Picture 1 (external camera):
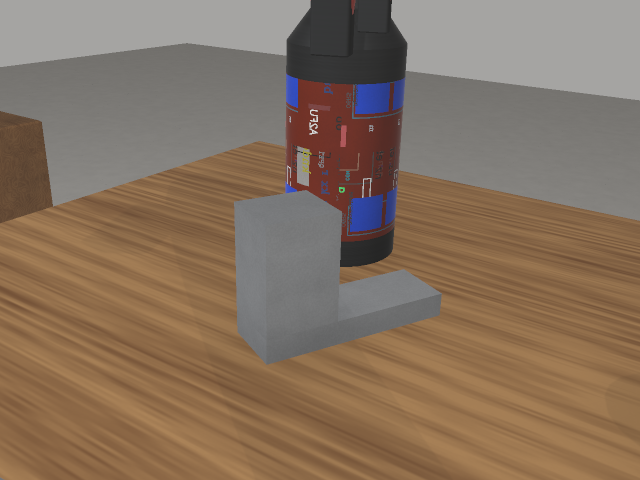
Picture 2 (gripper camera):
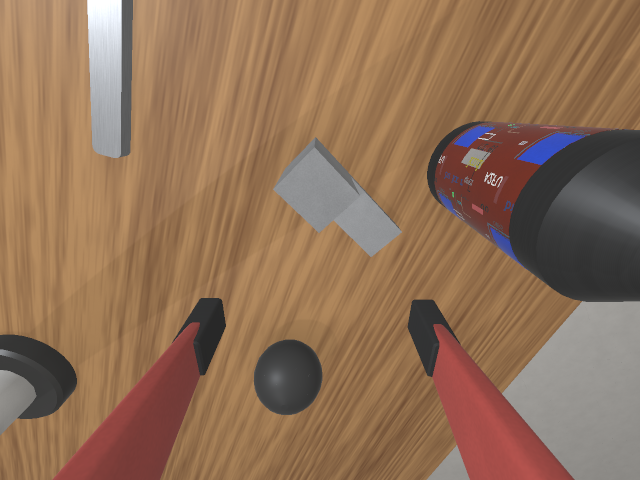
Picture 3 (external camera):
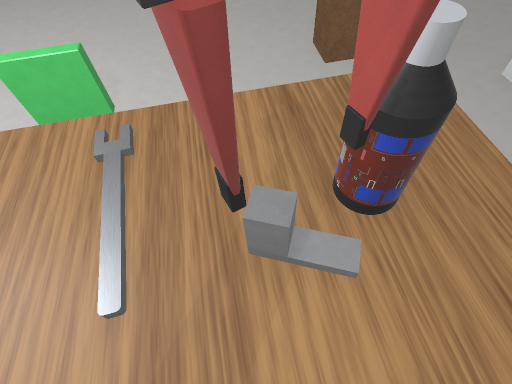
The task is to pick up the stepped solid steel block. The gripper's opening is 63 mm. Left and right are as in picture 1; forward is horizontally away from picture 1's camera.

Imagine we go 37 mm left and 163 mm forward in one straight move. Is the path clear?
No
